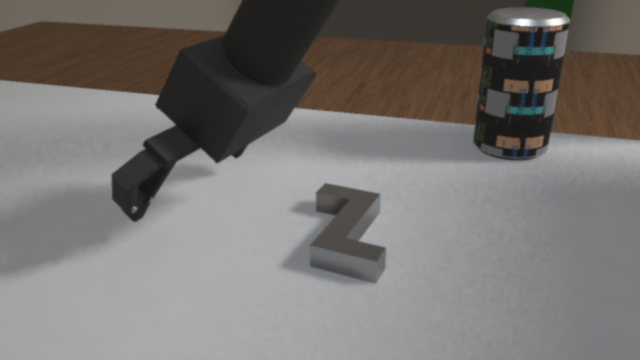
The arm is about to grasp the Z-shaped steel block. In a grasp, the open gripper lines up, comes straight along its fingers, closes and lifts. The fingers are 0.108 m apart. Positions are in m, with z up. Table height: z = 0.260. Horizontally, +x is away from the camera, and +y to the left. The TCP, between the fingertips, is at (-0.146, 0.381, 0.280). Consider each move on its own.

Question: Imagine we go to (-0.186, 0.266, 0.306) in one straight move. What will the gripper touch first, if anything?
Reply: Nothing

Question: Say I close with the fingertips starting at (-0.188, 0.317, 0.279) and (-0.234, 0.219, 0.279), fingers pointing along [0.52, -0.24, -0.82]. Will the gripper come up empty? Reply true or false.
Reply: true

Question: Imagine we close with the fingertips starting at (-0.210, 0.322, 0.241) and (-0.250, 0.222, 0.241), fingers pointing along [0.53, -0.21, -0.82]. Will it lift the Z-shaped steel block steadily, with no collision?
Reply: No.

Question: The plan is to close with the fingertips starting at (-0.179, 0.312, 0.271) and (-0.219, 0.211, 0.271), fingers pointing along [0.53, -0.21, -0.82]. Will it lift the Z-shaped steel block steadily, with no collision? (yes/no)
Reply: yes

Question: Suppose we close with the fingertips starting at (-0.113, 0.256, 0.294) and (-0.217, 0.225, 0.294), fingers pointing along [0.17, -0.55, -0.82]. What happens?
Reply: The fingers miss it, and close on air.

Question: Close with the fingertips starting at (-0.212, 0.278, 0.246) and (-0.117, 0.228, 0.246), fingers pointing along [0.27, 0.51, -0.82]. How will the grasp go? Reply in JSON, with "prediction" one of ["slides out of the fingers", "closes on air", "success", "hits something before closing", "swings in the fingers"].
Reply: {"prediction": "hits something before closing"}

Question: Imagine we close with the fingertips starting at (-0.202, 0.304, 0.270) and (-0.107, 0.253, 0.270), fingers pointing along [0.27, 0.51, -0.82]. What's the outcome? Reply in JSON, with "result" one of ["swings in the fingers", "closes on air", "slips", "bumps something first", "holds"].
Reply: {"result": "holds"}

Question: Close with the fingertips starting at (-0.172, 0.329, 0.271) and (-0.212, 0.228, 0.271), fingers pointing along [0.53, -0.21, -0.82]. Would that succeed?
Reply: Yes

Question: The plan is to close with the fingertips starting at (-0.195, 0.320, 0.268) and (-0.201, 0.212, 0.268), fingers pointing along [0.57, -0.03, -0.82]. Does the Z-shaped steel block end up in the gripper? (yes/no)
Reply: yes

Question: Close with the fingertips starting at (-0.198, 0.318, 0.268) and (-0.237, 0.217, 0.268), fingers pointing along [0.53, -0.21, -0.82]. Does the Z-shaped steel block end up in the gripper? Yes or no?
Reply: Yes

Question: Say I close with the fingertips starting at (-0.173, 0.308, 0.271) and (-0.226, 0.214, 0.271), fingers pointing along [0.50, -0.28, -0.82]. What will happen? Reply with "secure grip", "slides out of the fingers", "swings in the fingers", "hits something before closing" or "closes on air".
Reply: secure grip
